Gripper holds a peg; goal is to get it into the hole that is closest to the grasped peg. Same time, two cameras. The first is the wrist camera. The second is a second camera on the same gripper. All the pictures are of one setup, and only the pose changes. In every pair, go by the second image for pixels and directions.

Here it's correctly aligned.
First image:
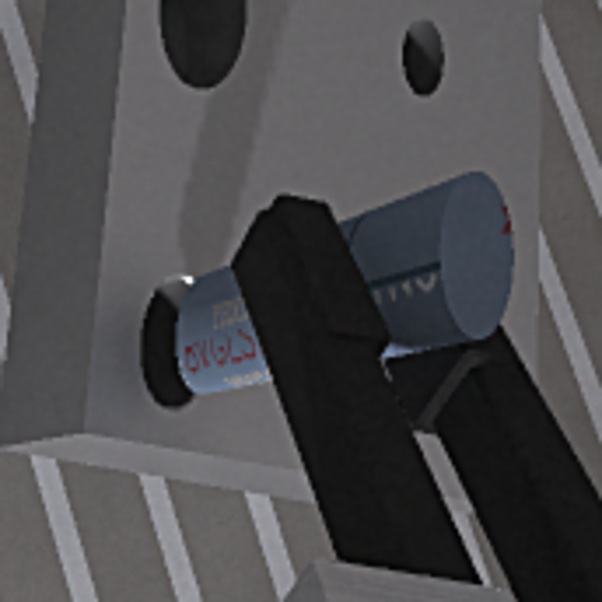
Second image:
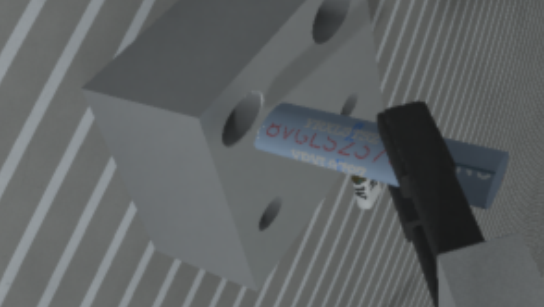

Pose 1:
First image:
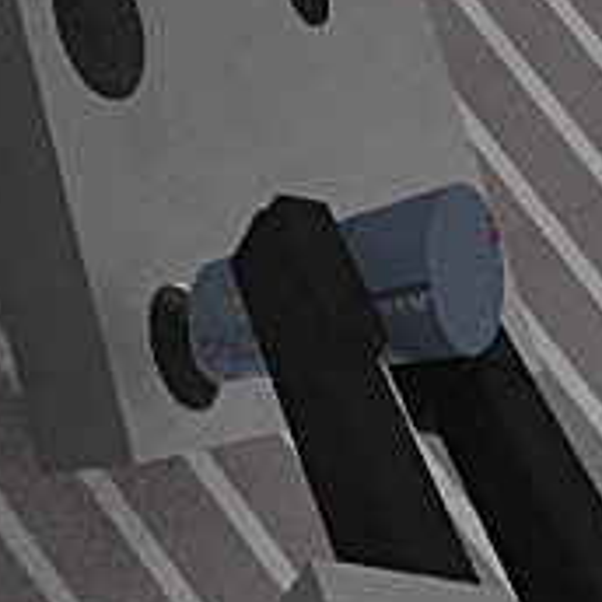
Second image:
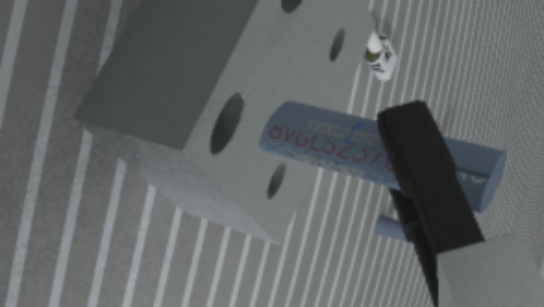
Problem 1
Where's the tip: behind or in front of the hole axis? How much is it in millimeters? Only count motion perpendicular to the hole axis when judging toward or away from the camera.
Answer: In front, 1.6 mm
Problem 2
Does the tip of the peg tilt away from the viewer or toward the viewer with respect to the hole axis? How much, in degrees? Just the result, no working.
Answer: Away, 4°
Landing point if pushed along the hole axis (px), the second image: [227, 113]

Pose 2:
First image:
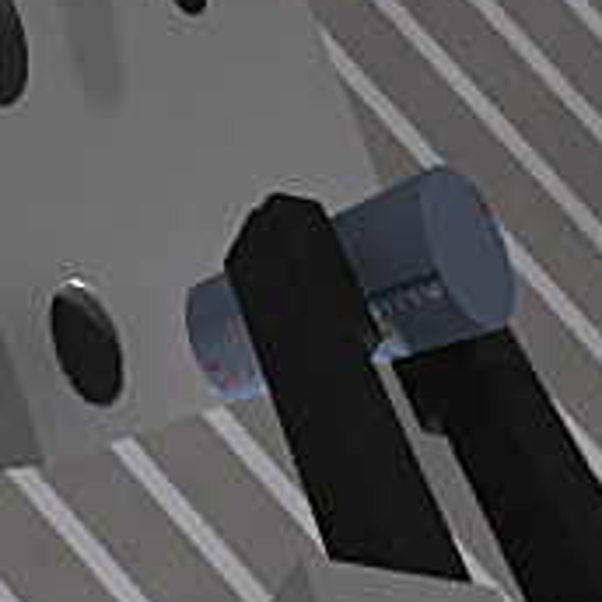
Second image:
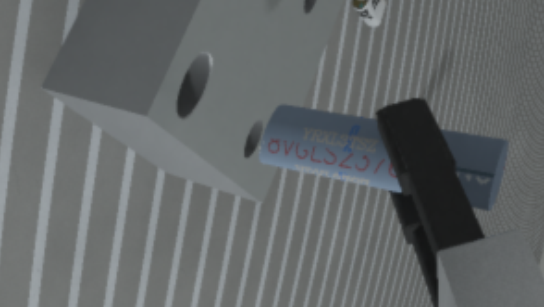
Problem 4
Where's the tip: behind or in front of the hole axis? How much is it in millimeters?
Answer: Behind, 7.0 mm
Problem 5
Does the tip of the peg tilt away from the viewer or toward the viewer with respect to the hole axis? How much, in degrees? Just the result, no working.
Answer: Away, 1°
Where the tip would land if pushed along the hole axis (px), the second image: [203, 116]

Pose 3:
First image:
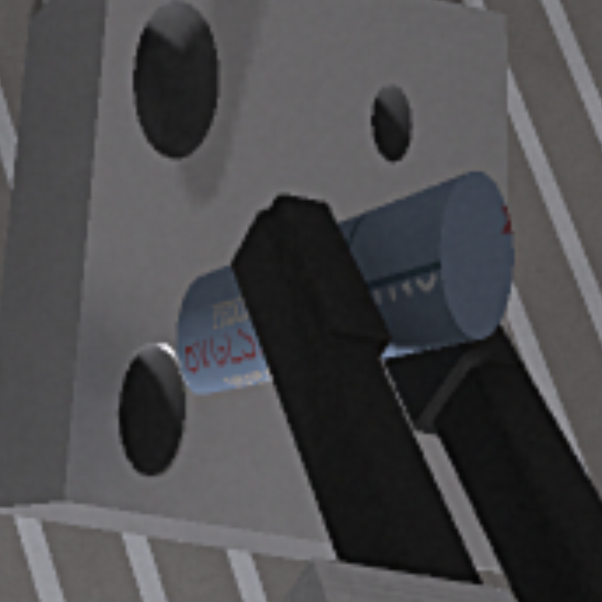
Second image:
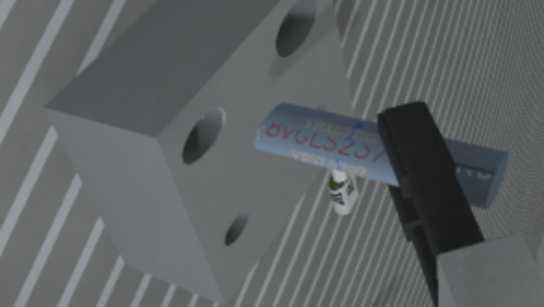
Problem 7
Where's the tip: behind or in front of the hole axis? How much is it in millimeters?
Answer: Behind, 5.8 mm
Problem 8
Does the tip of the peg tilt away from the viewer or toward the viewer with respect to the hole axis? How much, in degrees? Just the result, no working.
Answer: Away, 1°
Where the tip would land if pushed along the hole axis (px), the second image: [222, 114]

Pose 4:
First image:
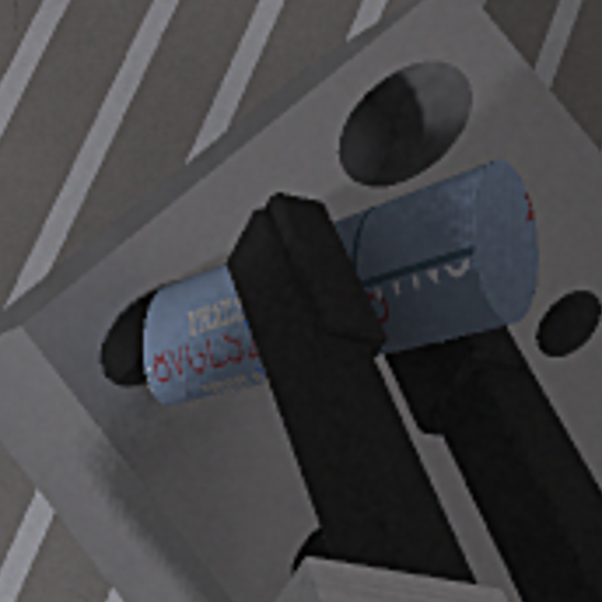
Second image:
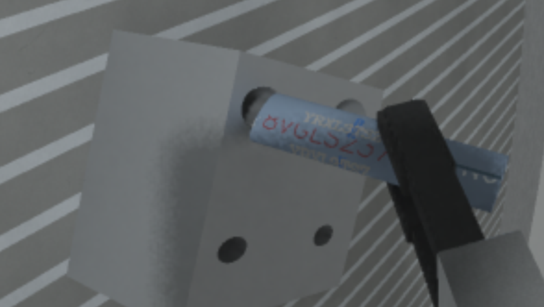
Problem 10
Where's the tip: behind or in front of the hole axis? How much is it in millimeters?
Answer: In front, 0.3 mm
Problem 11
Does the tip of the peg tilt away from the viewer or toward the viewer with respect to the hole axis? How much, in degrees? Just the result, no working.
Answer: Toward, 9°
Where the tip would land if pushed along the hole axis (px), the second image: [260, 115]

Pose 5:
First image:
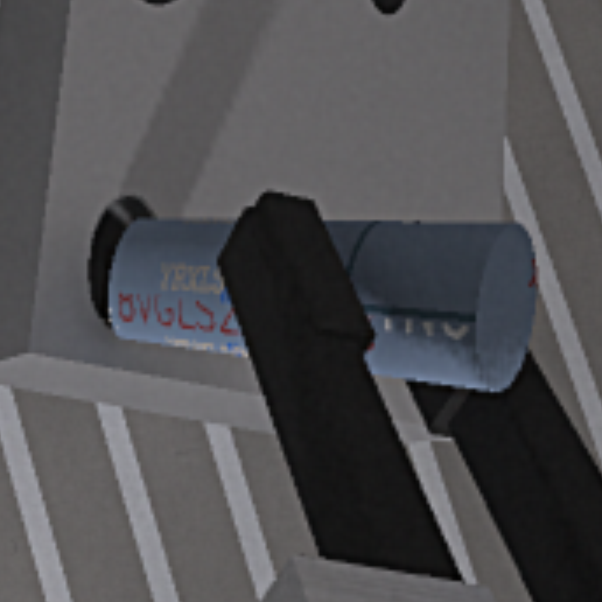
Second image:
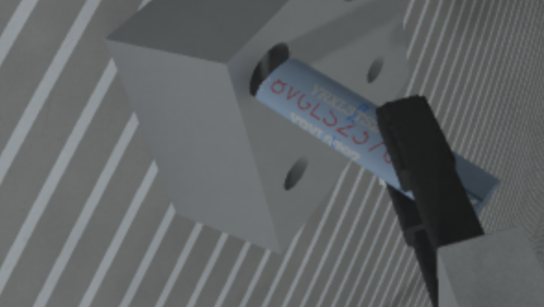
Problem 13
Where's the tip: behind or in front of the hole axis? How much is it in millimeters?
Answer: In front, 2.2 mm
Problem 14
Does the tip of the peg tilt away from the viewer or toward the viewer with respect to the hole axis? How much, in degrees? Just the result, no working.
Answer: Toward, 5°
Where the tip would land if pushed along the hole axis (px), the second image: [264, 76]
